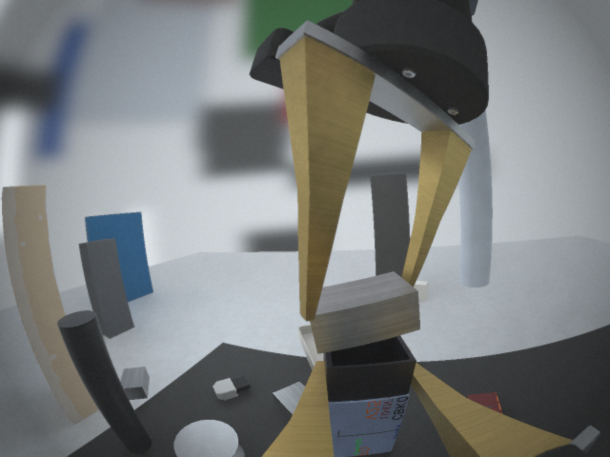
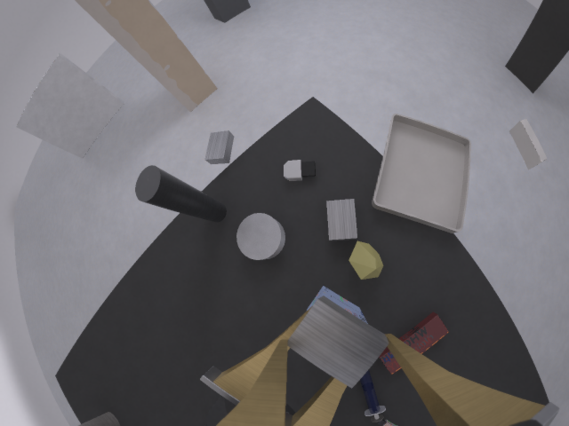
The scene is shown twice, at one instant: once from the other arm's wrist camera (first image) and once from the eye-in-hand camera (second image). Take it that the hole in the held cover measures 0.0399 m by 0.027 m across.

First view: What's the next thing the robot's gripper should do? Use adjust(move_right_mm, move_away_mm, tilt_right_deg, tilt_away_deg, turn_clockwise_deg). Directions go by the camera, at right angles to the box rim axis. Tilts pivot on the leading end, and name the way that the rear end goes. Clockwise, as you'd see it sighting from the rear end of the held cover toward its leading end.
adjust(2.9, -4.8, 11, 2, 0)
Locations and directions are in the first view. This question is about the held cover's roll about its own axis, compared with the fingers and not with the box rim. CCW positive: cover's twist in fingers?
-33.4°
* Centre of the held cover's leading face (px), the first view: (363, 326)
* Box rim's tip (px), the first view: (367, 349)
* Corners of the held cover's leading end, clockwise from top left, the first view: (316, 321), (397, 303), (420, 329), (317, 354)
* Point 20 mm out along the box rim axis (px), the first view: (371, 311)
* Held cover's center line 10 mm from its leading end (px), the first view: (360, 308)
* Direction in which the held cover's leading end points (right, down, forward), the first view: [0.20, 0.98, 0.08]
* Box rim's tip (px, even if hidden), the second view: (335, 338)
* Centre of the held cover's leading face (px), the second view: (339, 336)
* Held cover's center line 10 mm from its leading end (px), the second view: (337, 341)
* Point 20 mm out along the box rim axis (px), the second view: (337, 352)
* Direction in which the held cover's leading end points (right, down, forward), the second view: [0.30, 0.26, 0.92]
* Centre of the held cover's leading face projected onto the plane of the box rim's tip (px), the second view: (338, 331)
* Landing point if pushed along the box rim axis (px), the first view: (362, 343)
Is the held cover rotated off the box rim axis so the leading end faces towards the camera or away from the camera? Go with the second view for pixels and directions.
Away
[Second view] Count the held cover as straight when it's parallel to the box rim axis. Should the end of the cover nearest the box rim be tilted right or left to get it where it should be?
left
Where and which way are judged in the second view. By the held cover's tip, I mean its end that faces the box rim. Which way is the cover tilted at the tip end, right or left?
Right
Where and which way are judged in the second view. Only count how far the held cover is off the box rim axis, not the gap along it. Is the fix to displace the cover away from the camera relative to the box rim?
Yes
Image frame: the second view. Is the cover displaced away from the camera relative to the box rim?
No
